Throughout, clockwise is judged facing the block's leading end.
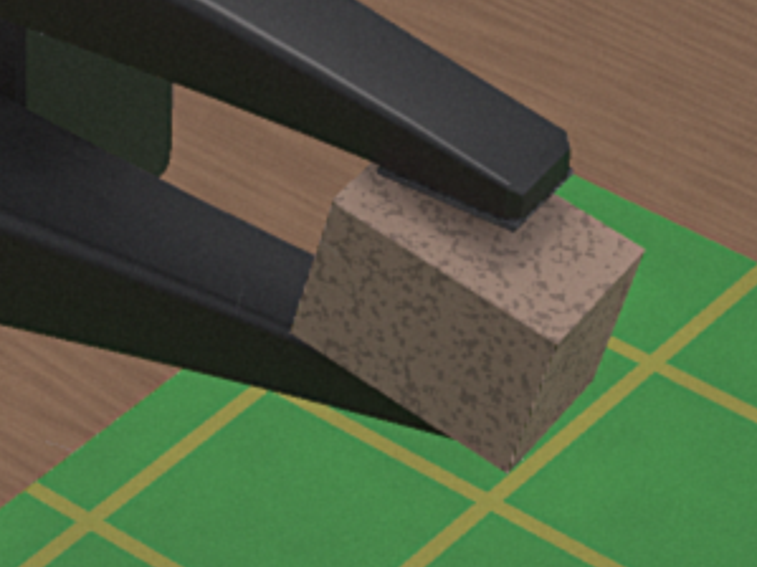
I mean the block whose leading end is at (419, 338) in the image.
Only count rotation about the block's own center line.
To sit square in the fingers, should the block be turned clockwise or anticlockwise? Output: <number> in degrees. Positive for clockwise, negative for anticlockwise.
-12
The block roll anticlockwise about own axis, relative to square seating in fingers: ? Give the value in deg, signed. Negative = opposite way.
-12
